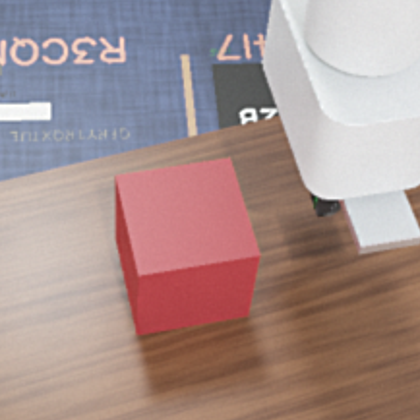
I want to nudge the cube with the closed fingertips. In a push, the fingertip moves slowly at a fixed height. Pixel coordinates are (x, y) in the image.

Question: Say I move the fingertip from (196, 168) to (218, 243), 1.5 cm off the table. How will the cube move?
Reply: It slides, and turns clockwise by about 45° (seen from above).

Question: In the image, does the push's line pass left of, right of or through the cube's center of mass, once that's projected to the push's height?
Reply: Right of it

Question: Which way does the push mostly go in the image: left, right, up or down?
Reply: down
